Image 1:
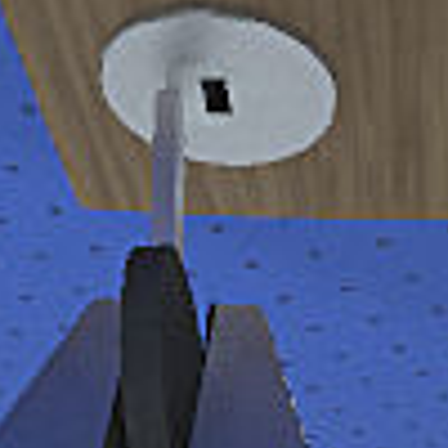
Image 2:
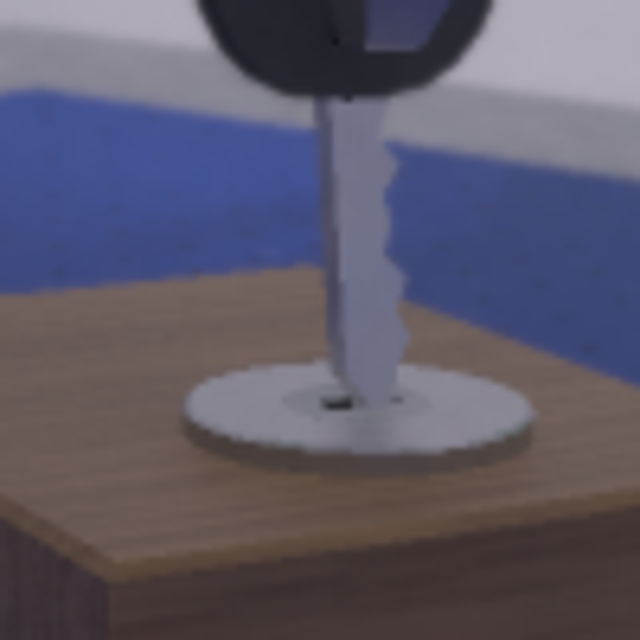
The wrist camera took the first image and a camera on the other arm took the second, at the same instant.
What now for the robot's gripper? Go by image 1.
Tilt the grasped key's tail end 8 deg left and 3 deg to the far side, pivoting on its tip. Shift the grasped key 5 mm right. Then push it straight in.
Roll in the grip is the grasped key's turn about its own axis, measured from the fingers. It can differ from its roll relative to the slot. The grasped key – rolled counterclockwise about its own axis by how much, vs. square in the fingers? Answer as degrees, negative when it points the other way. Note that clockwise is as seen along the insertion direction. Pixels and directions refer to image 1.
0
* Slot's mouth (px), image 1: (216, 96)
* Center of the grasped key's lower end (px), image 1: (171, 93)
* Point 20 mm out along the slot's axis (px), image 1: (192, 242)
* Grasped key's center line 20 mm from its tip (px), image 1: (168, 239)
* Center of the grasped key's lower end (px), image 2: (373, 406)
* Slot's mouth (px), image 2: (357, 402)
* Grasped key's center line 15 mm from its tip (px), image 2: (362, 215)
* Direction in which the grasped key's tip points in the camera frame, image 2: [0.06, 1.00, 0.00]
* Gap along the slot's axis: 1 mm
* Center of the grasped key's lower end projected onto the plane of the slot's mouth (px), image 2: (373, 418)
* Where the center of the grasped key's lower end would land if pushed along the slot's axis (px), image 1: (172, 86)
